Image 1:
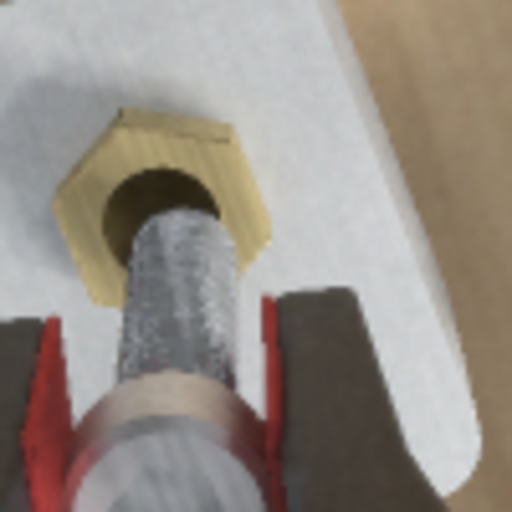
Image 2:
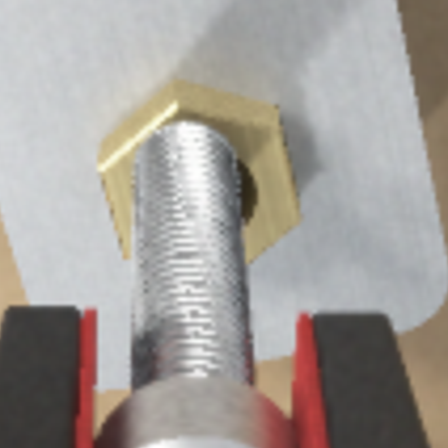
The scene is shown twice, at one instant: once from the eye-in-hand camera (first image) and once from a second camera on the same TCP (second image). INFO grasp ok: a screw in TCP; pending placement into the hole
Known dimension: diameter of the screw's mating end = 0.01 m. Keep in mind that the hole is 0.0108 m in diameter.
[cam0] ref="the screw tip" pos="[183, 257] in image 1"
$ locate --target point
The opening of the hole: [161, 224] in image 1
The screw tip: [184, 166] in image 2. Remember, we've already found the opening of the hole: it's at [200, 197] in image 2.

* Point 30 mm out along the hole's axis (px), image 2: [209, 366]
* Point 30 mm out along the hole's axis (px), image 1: [152, 341]
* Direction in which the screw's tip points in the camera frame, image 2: [0.00, -0.50, 0.87]
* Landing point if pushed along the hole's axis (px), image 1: [183, 257]
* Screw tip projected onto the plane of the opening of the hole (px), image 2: [184, 165]
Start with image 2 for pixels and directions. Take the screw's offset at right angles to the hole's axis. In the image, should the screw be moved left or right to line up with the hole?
Right
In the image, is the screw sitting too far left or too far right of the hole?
Left
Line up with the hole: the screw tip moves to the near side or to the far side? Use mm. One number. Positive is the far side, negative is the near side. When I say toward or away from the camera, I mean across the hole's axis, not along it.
3.4
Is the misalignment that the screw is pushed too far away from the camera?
No
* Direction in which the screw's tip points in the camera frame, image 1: [0.03, -0.28, 0.96]
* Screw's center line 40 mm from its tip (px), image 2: [193, 399]
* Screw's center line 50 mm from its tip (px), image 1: [171, 479]
